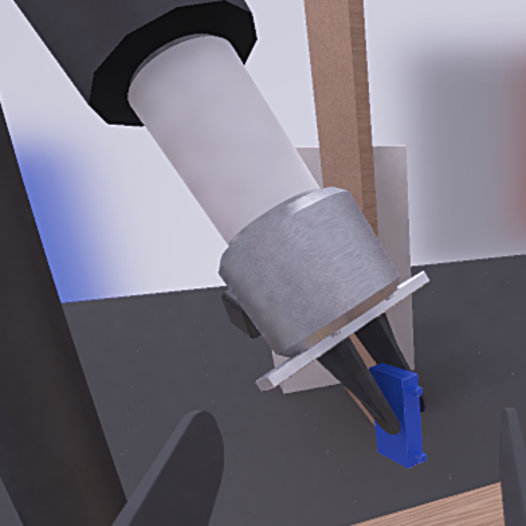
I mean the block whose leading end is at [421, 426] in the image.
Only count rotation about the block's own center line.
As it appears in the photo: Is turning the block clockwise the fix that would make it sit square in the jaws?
No
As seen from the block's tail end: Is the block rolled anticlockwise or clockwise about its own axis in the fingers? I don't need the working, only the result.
Anticlockwise
